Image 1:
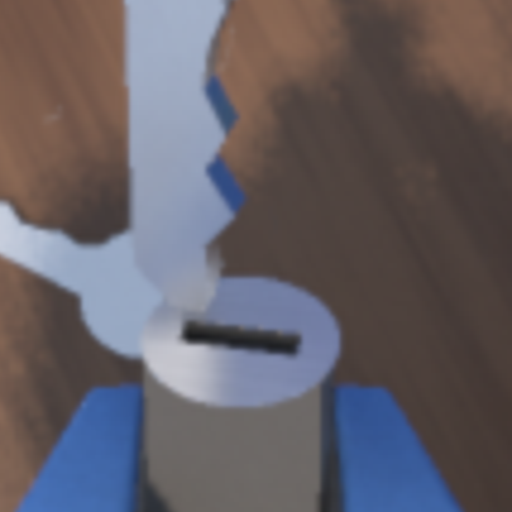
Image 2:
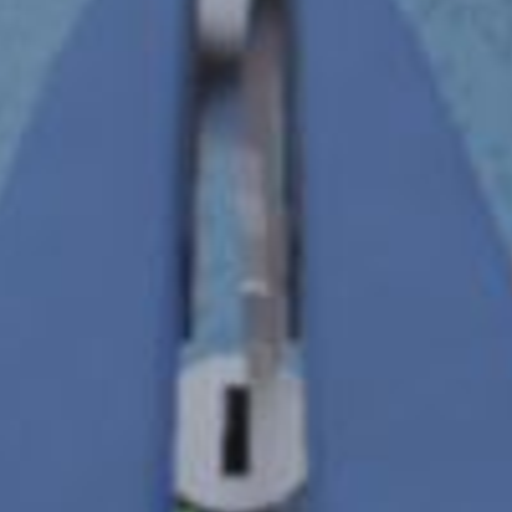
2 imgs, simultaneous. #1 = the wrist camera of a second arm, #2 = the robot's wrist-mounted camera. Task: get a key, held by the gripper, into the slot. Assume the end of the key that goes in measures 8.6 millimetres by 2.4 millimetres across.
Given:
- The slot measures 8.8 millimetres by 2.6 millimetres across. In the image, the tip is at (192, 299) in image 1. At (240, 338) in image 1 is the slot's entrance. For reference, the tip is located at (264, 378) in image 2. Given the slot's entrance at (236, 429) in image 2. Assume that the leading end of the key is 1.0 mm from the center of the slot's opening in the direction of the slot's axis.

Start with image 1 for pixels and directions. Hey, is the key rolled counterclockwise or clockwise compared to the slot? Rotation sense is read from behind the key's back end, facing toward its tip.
clockwise
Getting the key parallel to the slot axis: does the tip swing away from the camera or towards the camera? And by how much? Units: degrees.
towards, 3°
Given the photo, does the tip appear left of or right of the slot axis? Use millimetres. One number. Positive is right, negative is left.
-3.5
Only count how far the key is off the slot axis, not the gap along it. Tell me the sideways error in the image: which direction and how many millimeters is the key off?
Left, 3.5 mm
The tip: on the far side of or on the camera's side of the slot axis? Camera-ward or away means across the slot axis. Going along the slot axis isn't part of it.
far side
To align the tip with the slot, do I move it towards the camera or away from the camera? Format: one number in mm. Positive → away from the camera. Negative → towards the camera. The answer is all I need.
-3.3
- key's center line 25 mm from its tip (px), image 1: (190, 11)
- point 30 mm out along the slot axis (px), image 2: (236, 176)
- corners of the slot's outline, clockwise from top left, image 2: (221, 384), (251, 383), (252, 477), (220, 478)
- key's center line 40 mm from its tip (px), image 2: (245, 40)
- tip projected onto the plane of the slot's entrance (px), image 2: (264, 386)
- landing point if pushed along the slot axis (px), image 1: (193, 310)
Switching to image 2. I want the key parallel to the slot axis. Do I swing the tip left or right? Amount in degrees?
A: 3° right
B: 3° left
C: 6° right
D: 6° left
B
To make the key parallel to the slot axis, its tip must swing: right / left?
left
